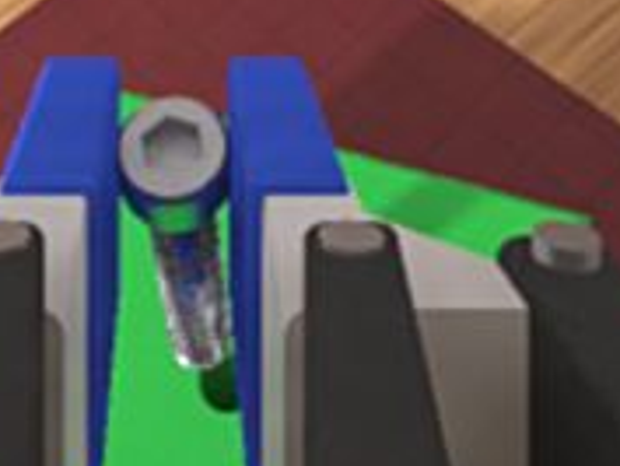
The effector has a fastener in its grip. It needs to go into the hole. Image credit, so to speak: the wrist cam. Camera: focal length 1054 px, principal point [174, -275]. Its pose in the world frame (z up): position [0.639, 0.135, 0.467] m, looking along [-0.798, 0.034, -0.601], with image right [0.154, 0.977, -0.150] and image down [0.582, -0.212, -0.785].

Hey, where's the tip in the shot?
[200, 337]
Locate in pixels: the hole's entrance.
[228, 379]
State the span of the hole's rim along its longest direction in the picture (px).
67
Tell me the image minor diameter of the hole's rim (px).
60
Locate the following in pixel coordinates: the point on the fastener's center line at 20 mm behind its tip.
[189, 263]
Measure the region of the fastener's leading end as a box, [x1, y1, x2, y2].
[171, 307, 230, 370]
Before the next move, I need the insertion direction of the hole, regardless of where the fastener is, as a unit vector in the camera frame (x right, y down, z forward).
[0.15, 0.79, 0.60]
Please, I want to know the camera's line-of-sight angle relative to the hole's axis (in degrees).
22
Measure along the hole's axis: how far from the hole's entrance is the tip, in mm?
13.9 mm
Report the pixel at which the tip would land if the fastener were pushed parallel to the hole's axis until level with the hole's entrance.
[214, 381]
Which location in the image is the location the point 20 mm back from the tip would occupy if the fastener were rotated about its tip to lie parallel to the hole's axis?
[177, 264]
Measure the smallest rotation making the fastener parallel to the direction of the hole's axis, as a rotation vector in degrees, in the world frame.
[4, -1, 0]
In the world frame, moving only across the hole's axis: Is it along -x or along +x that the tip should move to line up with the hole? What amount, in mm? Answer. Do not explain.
0.2 mm +x
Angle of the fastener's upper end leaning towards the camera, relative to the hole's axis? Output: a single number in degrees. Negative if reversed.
+1
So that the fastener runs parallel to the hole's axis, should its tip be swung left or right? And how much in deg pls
4 degrees right
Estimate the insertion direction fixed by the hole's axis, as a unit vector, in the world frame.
[0.00, 0.00, -1.00]
